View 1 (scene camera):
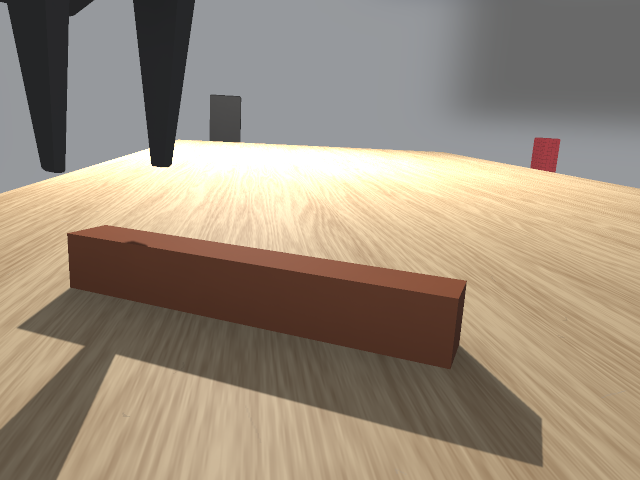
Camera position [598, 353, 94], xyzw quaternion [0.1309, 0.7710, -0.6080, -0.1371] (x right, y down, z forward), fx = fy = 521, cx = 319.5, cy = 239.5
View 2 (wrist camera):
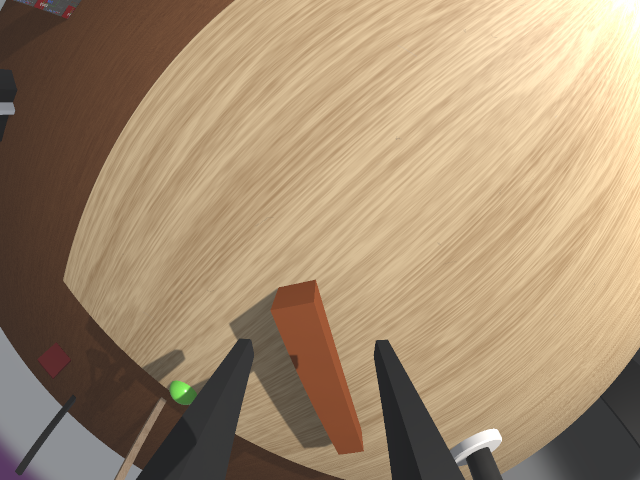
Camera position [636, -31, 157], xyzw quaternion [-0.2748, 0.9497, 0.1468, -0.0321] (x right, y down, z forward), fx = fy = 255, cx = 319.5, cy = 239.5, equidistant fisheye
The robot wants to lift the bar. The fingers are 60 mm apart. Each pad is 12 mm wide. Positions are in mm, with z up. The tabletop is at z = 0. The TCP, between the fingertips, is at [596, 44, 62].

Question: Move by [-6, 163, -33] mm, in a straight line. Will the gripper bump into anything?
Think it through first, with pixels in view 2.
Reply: Path of the gripper's tip: [312, 349] to [232, 424]
Height above the table: 62 mm to 29 mm
Nothing is in the way.
Answer: No.

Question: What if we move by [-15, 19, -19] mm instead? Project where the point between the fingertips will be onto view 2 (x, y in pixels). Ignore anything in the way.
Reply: [319, 357]

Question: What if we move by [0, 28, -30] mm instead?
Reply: [292, 344]
